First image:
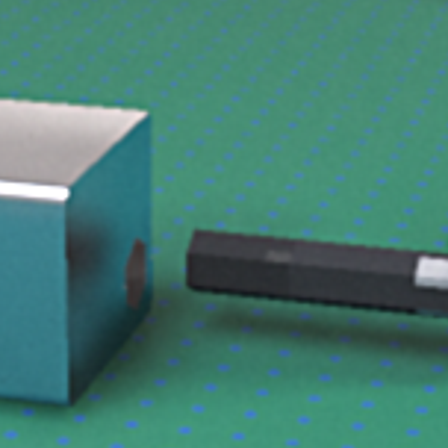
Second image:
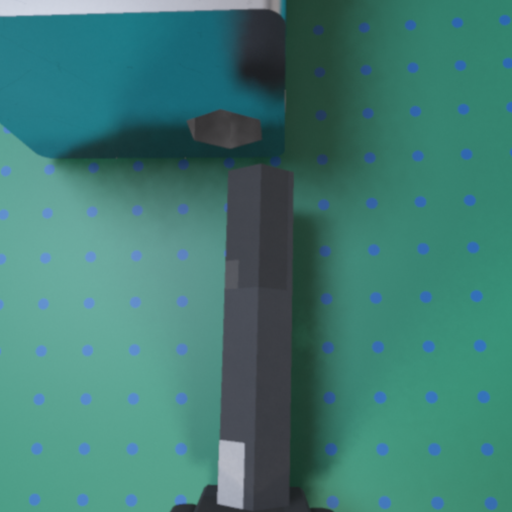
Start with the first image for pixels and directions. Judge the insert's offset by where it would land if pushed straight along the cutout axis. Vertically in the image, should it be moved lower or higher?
Lower

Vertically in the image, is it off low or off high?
High

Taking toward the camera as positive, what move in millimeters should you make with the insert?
8 mm

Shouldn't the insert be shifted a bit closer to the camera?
Yes
